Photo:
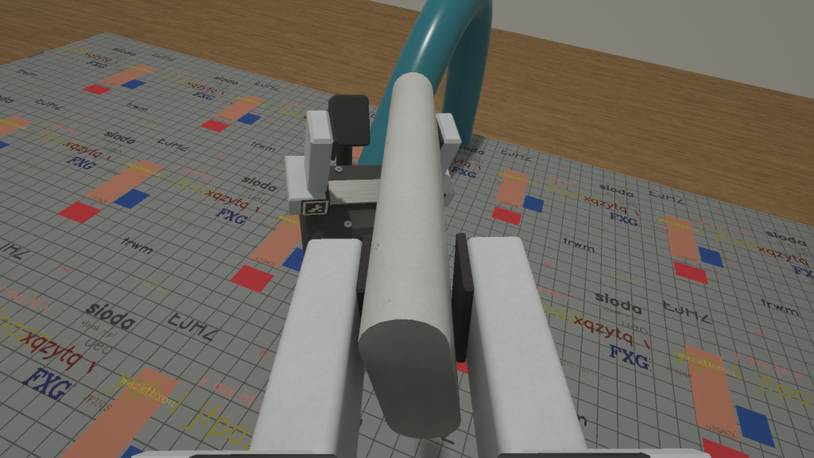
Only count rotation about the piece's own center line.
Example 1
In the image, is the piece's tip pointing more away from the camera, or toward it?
away

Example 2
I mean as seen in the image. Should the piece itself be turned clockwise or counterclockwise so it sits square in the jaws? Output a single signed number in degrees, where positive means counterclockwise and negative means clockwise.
-8

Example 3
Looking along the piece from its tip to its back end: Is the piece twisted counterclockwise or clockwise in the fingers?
clockwise

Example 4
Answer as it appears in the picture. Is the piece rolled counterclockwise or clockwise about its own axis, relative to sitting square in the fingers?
counterclockwise

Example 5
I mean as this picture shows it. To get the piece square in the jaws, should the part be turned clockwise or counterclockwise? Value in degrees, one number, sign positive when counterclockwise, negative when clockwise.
-8
